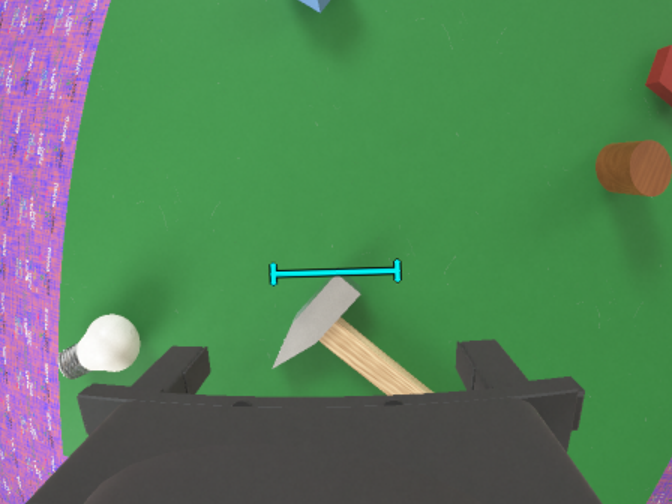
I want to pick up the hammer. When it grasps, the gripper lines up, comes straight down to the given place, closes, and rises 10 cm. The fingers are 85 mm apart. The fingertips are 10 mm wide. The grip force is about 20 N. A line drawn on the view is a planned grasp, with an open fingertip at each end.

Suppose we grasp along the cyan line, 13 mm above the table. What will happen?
It slips out as the fingers close.
